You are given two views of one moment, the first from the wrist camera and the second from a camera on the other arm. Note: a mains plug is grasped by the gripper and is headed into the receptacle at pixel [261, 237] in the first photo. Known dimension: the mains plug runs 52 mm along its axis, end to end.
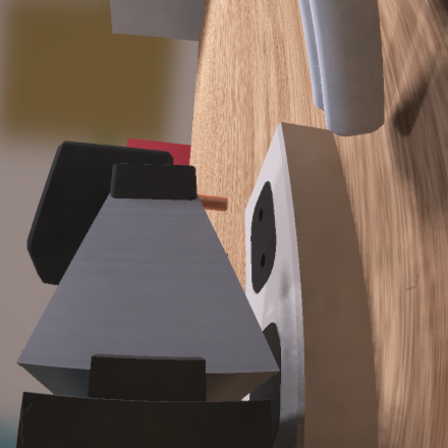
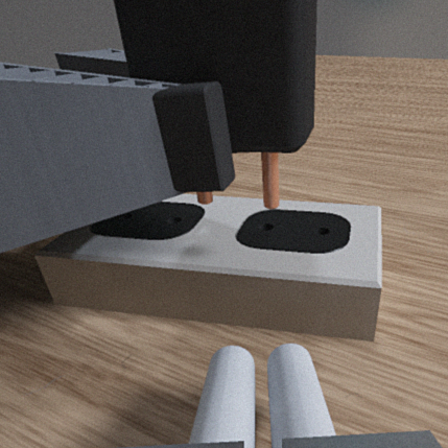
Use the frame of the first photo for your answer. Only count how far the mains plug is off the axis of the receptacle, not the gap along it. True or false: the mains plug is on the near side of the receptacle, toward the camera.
True

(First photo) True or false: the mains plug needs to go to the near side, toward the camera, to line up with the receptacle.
False

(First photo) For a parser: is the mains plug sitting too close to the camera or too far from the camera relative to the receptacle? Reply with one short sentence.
It is too close to the camera.

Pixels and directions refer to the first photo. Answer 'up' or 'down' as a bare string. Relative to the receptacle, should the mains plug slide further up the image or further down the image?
down

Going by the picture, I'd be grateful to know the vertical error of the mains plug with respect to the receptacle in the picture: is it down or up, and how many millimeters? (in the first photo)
Up, 0.8 mm

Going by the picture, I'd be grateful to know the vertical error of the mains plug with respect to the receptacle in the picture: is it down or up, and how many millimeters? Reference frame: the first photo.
Up, 0.8 mm
